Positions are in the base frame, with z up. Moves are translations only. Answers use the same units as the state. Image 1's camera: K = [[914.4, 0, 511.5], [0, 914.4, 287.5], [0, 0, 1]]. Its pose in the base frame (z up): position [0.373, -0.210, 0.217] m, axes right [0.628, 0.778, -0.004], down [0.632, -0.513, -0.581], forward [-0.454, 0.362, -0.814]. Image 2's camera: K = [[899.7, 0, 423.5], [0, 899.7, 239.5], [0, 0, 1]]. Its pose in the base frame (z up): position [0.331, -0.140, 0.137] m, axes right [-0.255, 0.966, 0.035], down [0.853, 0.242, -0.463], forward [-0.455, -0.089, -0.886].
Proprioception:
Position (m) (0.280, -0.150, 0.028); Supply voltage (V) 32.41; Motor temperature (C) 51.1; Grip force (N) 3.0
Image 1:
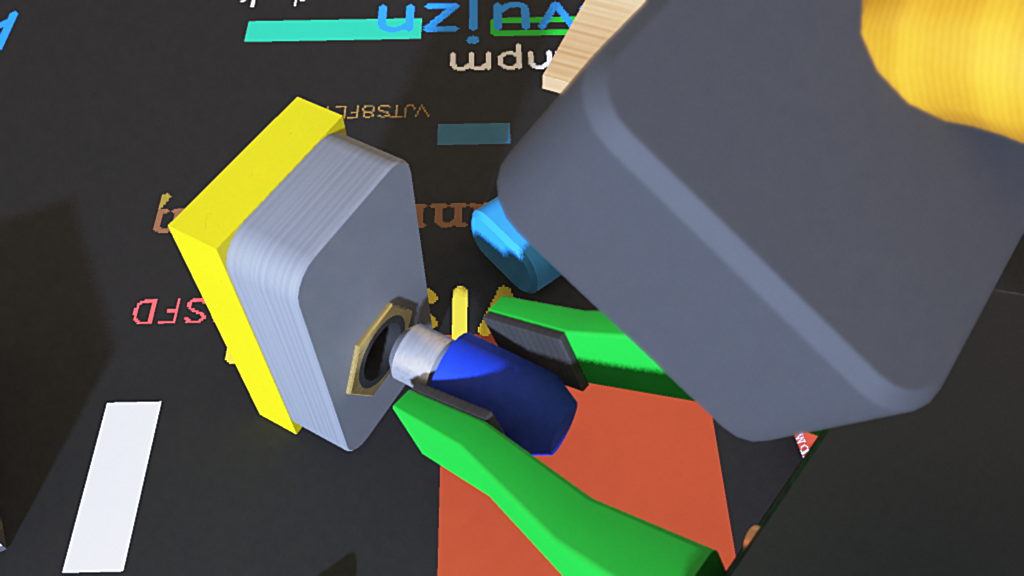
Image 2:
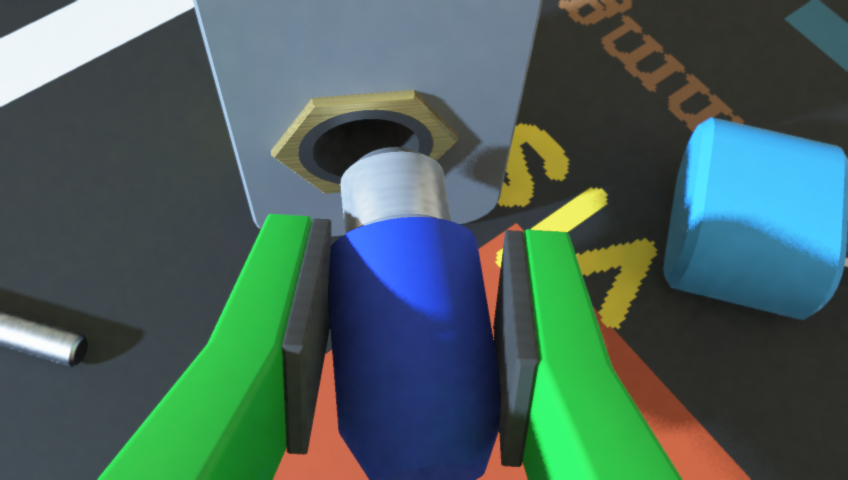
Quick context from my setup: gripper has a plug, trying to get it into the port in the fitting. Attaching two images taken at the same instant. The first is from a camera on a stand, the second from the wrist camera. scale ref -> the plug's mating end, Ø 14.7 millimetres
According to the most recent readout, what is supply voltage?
32.41 V
